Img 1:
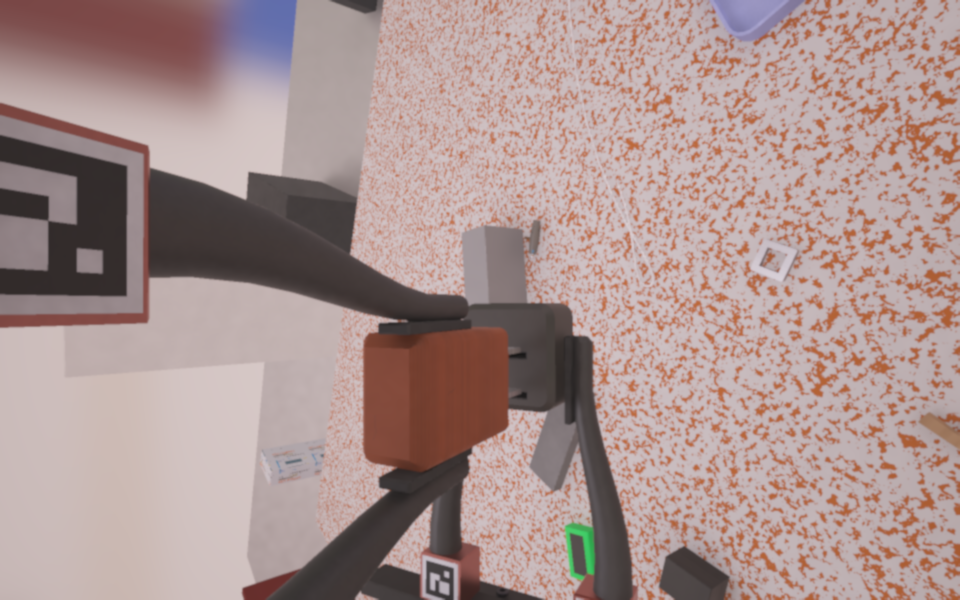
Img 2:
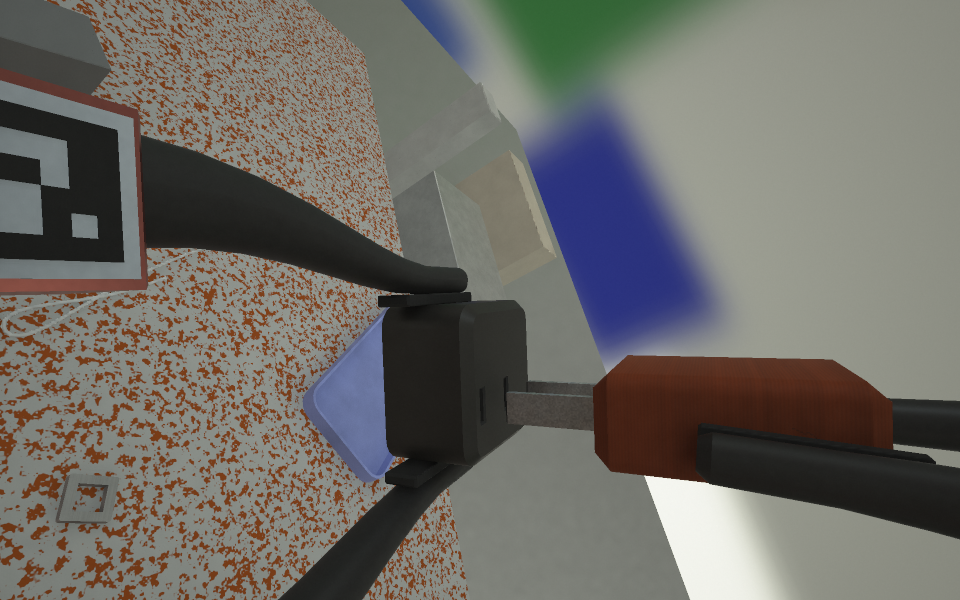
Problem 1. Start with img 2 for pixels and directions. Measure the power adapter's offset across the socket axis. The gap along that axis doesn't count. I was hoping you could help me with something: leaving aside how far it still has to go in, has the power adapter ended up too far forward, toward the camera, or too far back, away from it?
back
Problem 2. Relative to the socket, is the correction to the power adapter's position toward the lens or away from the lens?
Toward the lens
